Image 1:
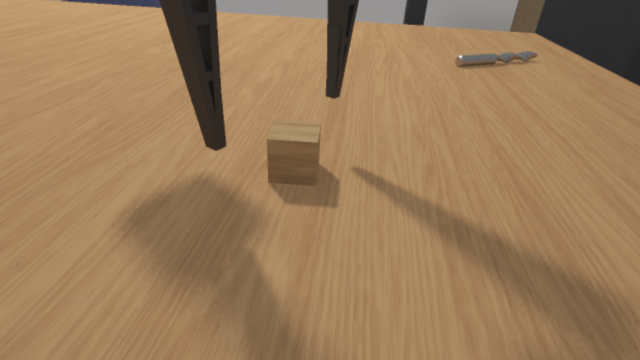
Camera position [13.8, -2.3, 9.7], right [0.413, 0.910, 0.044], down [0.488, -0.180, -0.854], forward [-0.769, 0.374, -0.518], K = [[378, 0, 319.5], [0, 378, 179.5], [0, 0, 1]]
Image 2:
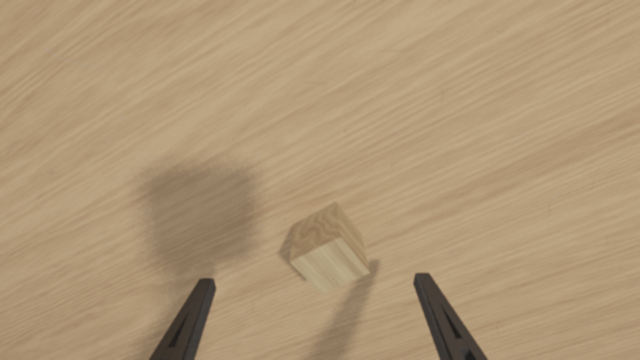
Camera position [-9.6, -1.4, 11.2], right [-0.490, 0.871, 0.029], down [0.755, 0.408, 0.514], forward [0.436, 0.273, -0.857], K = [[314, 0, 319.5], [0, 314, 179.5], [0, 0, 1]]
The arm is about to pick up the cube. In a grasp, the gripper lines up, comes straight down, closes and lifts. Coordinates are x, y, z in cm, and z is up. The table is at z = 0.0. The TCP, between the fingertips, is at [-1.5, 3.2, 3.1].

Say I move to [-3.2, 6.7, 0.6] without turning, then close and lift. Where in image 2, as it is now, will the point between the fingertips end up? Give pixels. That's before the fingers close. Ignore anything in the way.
[400, 239]

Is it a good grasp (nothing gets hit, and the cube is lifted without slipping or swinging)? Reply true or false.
false

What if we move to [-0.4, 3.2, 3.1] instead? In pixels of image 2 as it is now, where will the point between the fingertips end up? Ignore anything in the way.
[301, 298]
